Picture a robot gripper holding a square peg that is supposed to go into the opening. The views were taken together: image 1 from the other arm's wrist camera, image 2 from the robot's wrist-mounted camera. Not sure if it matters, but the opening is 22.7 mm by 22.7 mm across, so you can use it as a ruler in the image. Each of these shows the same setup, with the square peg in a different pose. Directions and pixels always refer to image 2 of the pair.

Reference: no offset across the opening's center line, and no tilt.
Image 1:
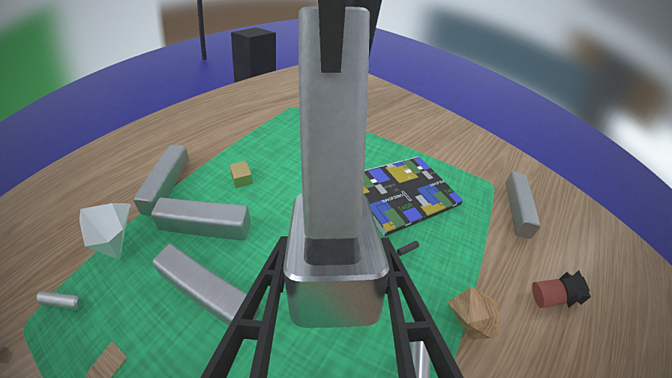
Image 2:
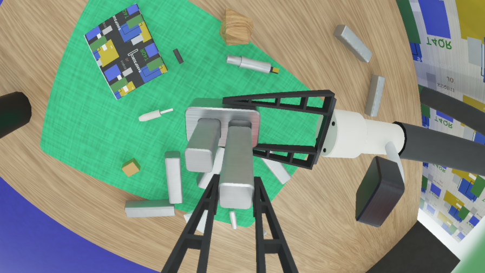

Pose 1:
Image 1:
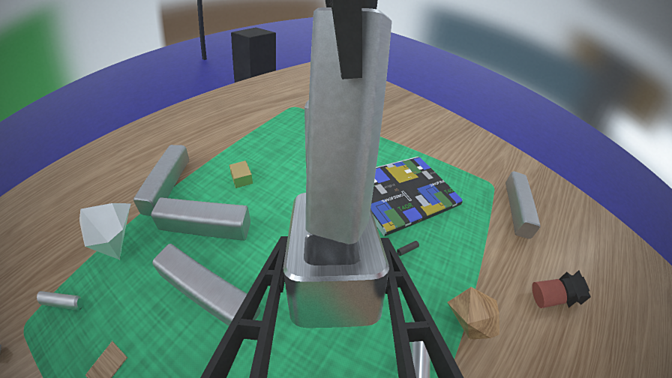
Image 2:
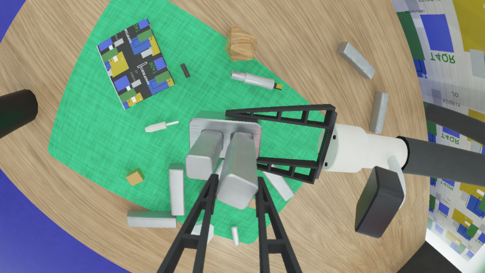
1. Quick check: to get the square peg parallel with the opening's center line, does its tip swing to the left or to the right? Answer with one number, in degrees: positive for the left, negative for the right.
-2
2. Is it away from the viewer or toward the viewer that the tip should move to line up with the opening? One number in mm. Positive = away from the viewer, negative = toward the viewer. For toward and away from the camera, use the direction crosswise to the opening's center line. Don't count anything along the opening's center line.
2
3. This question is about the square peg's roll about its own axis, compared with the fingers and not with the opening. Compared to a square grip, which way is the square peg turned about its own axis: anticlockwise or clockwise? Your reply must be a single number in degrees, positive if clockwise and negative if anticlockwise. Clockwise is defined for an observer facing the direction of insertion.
24
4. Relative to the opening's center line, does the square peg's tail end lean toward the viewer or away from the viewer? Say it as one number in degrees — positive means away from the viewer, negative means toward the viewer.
-3
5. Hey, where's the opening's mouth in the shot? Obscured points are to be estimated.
(241, 143)
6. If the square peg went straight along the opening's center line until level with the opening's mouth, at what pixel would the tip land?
(241, 141)
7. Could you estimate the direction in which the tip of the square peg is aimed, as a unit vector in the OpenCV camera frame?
[0.03, -0.33, 0.94]

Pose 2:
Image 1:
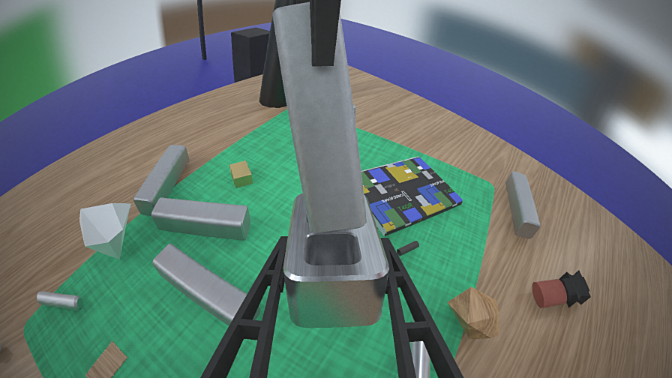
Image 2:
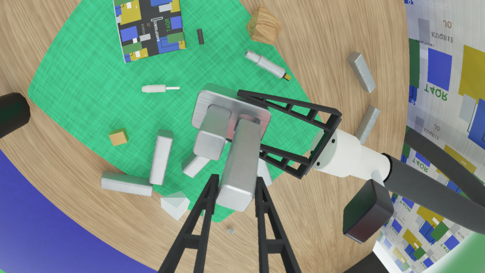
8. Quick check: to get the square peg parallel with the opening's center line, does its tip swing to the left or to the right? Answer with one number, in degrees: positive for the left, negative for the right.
7
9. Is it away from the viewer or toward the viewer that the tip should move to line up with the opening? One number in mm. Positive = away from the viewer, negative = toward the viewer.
2
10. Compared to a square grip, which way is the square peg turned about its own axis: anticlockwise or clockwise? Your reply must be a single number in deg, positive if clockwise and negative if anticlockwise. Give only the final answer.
16
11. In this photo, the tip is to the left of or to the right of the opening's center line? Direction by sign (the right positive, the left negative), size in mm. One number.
1
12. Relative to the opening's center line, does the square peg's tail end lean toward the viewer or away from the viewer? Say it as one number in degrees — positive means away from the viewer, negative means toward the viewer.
6
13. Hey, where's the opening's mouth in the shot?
(247, 126)
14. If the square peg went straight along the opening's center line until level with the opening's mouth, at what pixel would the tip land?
(247, 124)
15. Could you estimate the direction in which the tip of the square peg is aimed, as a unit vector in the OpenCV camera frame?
[0.13, -0.56, 0.82]
